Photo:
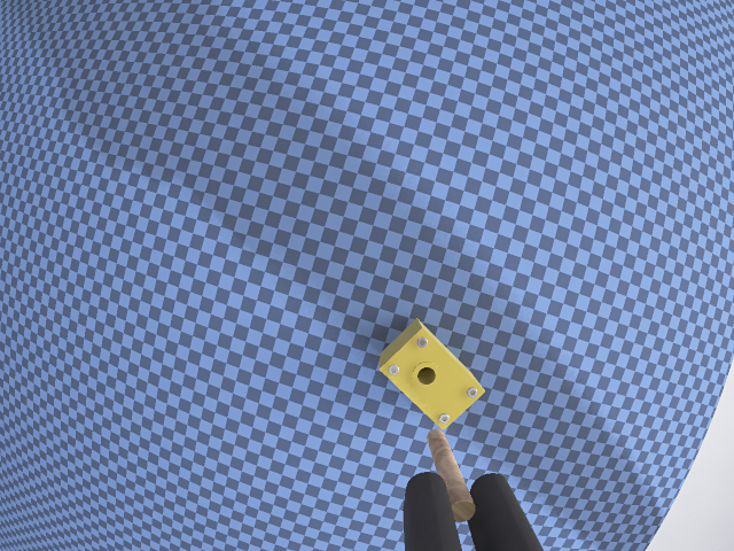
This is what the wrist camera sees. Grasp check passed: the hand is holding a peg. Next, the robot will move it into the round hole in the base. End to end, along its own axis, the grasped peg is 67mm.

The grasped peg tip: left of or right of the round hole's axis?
left

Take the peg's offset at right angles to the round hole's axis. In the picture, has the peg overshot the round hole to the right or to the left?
It has overshot to the left.

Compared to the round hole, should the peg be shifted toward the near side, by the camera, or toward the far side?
Toward the near side, 15 mm.

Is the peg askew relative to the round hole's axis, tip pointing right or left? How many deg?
left, 1.8°

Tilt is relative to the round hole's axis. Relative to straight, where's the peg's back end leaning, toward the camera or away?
It's leaning toward the camera.
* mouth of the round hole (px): (426, 375)
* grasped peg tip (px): (435, 436)
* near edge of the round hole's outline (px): (424, 367)
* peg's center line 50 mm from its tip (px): (453, 486)
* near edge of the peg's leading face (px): (433, 428)
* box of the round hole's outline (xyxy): [417, 367, 435, 384]
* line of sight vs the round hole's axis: 16.7°
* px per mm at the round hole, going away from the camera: 1.8
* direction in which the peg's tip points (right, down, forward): [0.06, 0.05, 1.00]
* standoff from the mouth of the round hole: 44 mm
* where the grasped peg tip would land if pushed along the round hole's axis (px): (426, 403)
